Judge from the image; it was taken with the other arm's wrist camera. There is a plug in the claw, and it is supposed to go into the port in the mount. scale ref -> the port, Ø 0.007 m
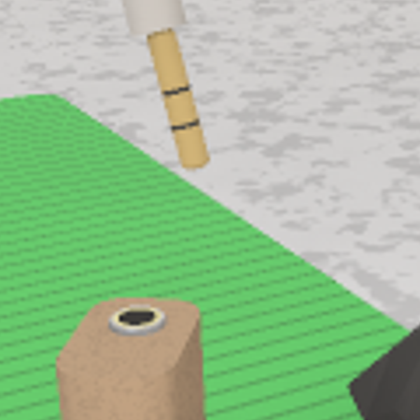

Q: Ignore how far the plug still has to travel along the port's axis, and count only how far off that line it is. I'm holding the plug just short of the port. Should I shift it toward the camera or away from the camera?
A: I should shift it toward the camera.
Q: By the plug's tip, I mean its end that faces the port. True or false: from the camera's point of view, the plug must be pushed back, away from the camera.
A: False
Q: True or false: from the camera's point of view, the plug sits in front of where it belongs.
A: False
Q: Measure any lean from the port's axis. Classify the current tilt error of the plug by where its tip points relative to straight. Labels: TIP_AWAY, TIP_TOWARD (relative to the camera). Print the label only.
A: TIP_TOWARD
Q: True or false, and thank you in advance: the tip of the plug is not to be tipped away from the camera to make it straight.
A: False
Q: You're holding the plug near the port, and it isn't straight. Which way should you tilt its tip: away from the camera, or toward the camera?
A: away
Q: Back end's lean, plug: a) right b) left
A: b
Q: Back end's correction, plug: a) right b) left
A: a
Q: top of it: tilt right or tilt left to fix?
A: right
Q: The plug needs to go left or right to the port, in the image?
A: Left
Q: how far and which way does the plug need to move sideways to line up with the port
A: 14 mm left
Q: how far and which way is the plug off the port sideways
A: 14 mm right
